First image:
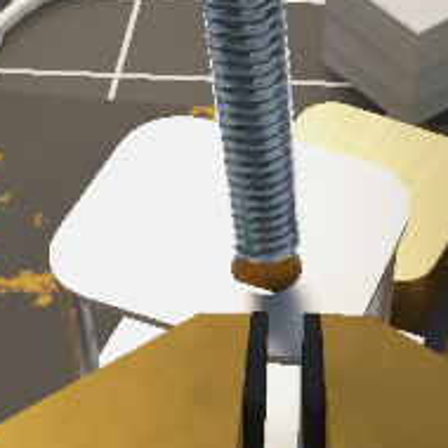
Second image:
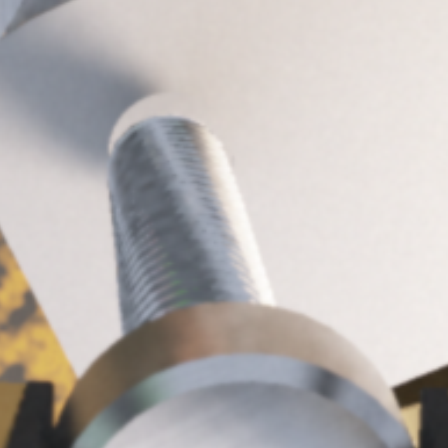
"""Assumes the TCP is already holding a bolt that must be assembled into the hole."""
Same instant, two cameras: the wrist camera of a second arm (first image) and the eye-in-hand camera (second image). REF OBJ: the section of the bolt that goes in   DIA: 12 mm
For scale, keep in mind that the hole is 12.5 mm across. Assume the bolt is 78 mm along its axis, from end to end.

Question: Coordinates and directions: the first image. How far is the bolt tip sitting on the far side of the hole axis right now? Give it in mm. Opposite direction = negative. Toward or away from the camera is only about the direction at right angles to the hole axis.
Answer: -0.1
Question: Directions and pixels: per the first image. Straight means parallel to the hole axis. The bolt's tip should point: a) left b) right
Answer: a
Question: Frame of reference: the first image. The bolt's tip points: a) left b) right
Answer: b
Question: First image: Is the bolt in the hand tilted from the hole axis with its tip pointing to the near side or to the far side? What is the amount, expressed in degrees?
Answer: Near side, 4 degrees
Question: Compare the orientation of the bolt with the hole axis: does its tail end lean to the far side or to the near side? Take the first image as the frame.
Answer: Far side
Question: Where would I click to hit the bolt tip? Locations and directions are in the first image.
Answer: [266, 242]
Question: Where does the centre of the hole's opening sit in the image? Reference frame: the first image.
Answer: [266, 266]
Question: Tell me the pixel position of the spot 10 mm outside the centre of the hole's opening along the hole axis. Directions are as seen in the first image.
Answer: [265, 226]
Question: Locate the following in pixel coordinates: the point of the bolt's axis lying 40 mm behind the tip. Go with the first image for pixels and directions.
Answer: [247, 38]
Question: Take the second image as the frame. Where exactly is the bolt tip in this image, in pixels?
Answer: [167, 171]
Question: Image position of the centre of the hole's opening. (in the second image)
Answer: [171, 154]
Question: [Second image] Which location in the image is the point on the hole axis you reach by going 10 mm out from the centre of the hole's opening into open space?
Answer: [167, 182]
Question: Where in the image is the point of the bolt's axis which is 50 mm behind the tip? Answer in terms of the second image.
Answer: [206, 365]
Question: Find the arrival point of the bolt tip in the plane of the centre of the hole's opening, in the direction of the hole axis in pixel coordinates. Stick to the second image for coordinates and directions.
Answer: [170, 154]
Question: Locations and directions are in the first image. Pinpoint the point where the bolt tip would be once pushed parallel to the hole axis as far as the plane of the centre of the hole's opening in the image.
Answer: [267, 266]
